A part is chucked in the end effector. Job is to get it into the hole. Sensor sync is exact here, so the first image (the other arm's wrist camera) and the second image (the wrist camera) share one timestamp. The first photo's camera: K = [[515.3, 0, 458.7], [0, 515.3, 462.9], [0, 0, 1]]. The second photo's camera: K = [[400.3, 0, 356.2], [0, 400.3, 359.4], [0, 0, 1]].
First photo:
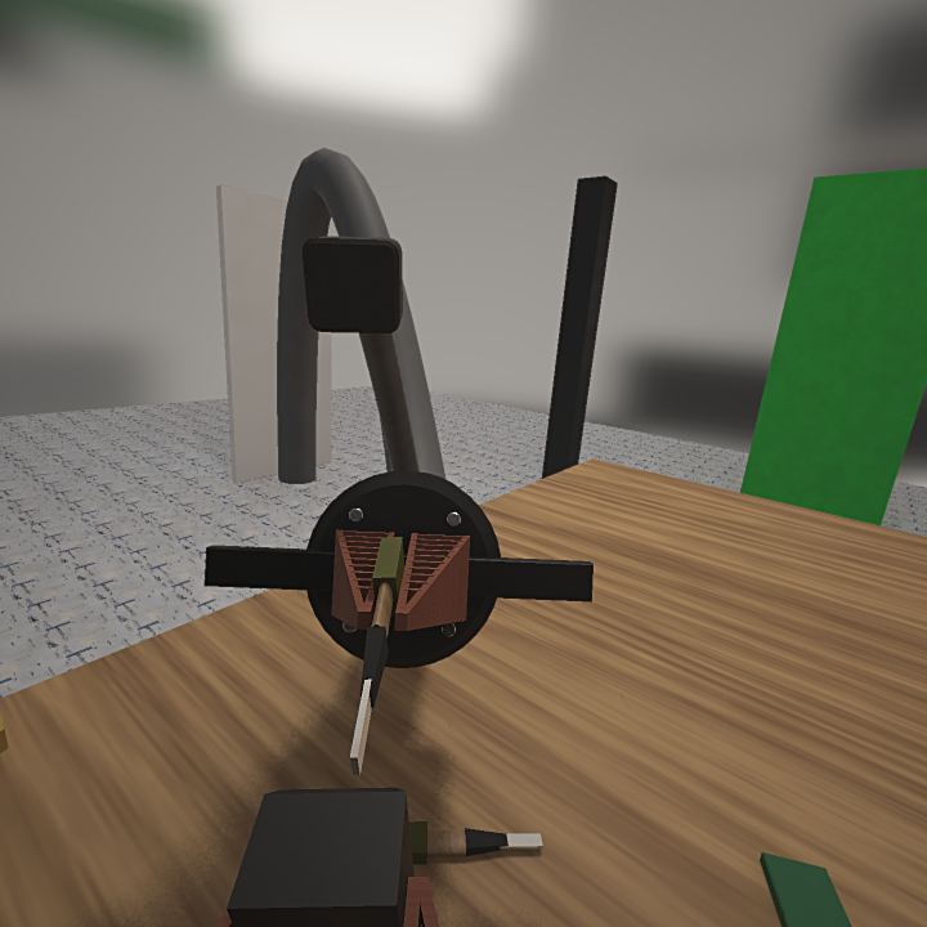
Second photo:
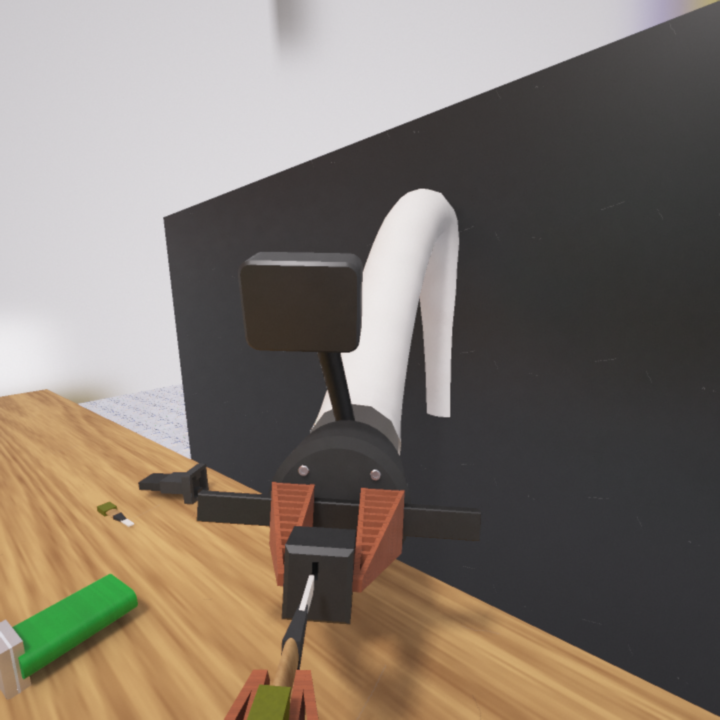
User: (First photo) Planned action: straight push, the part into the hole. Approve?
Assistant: Yes. It's lined up and straight, so slide it straight in.
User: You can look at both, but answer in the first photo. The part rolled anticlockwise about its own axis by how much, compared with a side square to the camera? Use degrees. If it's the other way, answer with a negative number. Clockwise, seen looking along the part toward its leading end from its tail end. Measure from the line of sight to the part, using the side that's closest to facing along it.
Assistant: -12.5
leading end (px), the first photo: [355, 766]
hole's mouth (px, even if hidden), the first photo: [347, 808]
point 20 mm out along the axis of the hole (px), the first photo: [366, 701]
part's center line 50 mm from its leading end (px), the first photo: [388, 580]
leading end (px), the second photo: [311, 583]
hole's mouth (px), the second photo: [315, 571]
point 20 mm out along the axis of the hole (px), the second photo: [303, 612]
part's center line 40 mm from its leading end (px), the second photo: [278, 701]
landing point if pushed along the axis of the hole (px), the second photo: [314, 571]
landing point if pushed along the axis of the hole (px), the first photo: [347, 808]
